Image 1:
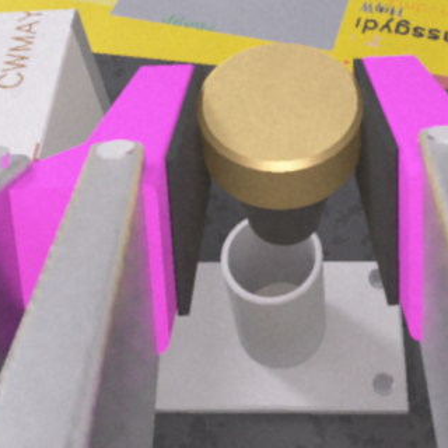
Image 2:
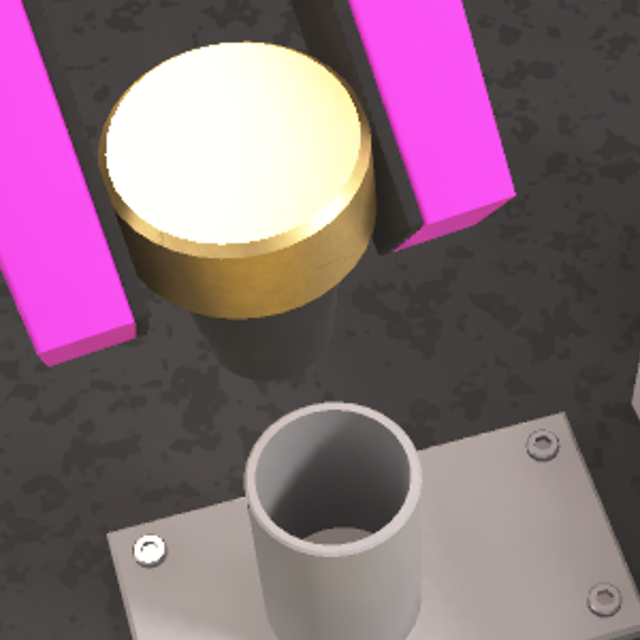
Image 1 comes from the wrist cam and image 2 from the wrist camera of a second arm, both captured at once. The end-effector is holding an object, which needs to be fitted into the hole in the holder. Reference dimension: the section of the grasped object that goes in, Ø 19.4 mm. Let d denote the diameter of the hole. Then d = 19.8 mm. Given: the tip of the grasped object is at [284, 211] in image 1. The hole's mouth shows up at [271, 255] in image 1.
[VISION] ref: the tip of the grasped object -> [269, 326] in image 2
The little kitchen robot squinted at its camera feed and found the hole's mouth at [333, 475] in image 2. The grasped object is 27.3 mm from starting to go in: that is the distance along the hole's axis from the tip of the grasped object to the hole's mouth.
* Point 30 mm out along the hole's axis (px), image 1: [260, 178]
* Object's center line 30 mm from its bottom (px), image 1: [280, 112]
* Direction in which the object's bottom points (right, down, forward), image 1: [0.01, 0.71, 0.70]
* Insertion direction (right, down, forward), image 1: [0.05, 0.70, 0.71]
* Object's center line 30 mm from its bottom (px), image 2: [237, 162]
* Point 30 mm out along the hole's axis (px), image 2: [322, 343]
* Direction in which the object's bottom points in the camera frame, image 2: [0.03, 0.48, 0.88]
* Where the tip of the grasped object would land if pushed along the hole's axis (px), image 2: [284, 447]
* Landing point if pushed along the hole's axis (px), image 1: [292, 279]

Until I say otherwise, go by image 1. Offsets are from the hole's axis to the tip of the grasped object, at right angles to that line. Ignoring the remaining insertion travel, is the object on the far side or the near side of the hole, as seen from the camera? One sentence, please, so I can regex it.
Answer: It is on the near side.

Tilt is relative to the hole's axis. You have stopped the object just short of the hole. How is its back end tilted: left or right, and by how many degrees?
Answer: Right, 2.3°

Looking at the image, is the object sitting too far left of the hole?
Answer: No

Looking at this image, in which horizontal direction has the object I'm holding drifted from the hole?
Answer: To the right.

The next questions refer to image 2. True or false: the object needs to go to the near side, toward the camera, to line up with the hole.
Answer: True

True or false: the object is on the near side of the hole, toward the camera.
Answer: False
